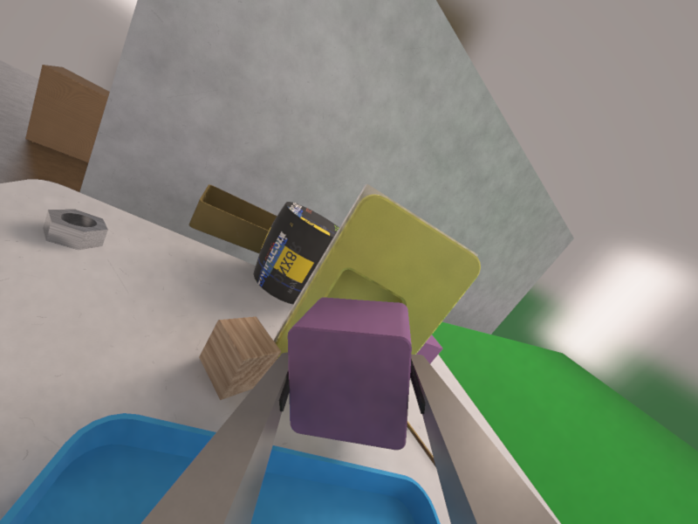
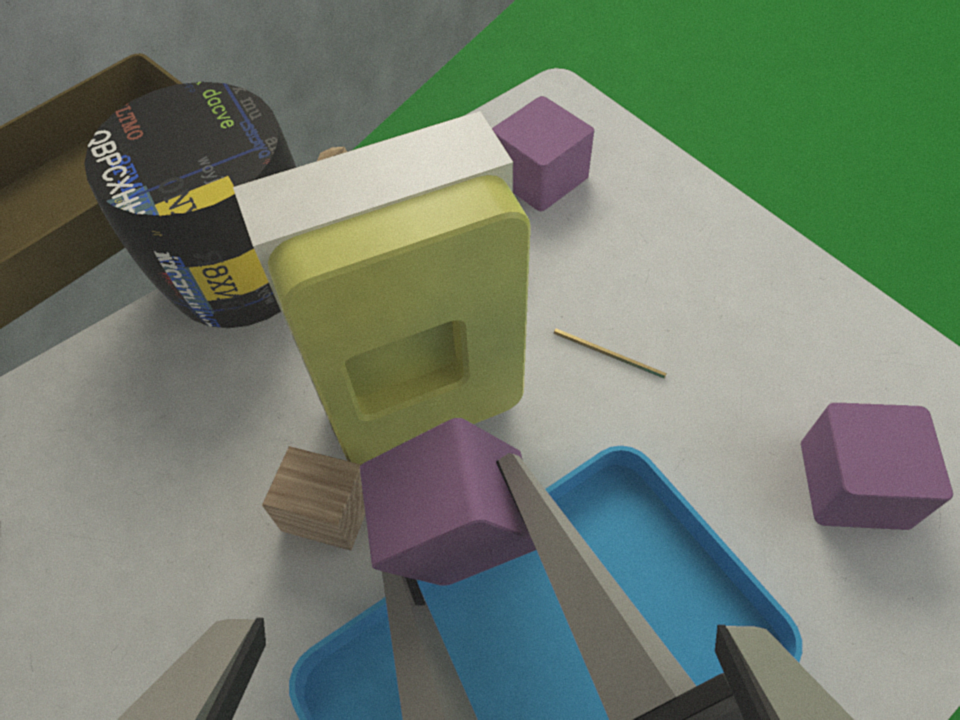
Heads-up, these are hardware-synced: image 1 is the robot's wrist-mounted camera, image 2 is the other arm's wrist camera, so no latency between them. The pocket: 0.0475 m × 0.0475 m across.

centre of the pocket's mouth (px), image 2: (410, 373)
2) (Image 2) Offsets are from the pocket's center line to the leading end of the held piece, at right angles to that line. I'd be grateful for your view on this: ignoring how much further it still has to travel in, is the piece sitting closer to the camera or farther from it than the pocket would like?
closer
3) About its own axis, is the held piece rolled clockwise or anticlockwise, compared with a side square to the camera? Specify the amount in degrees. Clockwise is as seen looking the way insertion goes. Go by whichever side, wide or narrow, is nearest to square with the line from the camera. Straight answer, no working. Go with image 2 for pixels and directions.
anticlockwise, 30.6 degrees
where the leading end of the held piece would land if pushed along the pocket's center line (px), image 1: (358, 305)
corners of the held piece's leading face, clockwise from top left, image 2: (357, 466), (457, 415), (521, 451), (429, 494)
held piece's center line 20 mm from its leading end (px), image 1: (354, 363)
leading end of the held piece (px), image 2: (442, 458)
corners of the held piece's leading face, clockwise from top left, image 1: (318, 297), (407, 304), (402, 387), (318, 376)
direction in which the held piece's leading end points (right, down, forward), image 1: [0.18, -0.17, 0.97]
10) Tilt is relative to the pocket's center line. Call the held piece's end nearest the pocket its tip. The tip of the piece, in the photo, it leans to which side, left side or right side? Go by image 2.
right
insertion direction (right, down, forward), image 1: [0.02, -0.28, 0.96]
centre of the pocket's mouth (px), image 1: (357, 313)
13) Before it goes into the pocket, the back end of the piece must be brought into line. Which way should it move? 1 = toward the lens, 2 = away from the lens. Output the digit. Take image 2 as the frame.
2
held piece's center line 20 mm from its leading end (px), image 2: (451, 508)
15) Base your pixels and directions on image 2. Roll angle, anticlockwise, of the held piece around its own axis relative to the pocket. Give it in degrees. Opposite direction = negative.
31.0
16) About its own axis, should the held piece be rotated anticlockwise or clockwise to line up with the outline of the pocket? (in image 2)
clockwise
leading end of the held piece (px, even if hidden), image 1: (360, 342)
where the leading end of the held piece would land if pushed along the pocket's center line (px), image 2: (403, 368)
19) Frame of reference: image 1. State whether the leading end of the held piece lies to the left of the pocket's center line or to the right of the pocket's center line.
right
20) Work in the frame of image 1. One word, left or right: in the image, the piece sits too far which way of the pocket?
right
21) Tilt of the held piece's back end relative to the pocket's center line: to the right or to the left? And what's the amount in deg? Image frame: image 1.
left, 9.3 degrees
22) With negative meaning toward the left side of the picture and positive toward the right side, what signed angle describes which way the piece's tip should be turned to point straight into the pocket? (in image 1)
-9.3°
